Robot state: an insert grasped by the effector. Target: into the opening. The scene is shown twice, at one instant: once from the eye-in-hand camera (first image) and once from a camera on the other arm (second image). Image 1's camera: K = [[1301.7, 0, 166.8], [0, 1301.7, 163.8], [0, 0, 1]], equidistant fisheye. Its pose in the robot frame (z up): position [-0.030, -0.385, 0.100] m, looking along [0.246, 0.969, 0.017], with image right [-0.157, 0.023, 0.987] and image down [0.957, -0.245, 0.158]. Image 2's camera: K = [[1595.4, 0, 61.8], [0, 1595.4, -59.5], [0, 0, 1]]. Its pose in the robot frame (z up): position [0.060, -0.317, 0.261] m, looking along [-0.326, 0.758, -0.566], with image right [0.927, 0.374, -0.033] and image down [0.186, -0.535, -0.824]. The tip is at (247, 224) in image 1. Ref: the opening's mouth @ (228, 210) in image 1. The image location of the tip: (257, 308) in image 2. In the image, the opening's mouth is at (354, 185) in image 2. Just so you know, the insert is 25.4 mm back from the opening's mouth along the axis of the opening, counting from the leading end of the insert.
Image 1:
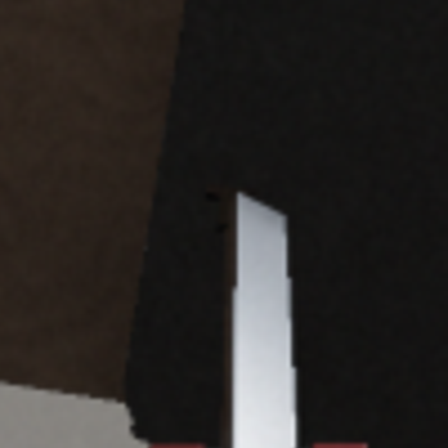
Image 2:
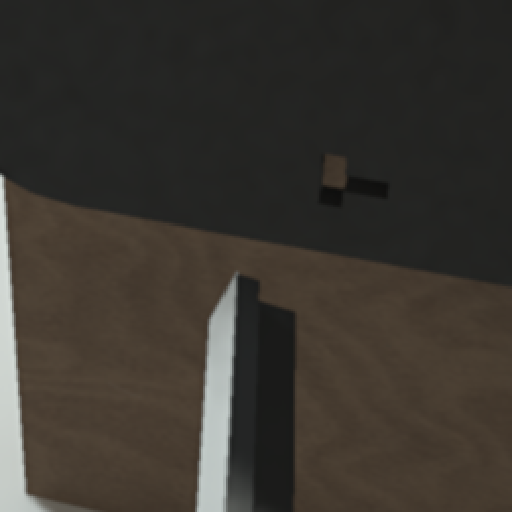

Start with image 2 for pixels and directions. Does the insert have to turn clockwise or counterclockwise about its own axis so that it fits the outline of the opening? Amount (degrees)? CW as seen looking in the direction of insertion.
counterclockwise, 19.5°
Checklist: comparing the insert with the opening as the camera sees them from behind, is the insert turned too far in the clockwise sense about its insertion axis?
Yes
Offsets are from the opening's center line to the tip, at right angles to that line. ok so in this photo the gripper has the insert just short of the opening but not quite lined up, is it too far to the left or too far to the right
too far to the left
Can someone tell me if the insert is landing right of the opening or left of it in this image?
It's landing left of it.
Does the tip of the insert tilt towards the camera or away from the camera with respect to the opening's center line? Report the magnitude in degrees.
away, 1.8°
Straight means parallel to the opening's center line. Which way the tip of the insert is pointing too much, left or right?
It points too much to the left.
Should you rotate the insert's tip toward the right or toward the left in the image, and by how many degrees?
Toward the right, 9.3°
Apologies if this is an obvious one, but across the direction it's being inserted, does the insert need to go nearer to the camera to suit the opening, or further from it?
further
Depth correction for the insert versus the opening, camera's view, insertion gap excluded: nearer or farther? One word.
farther
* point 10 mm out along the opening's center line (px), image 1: (228, 231)
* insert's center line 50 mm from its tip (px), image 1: (247, 431)
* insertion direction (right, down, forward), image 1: [0.04, -0.33, 0.94]
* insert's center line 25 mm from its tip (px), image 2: (251, 484)
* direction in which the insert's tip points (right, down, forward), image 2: [0.13, -0.55, 0.82]
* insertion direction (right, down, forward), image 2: [0.29, -0.55, 0.78]
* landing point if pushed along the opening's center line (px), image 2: (294, 165)
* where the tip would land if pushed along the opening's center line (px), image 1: (244, 170)
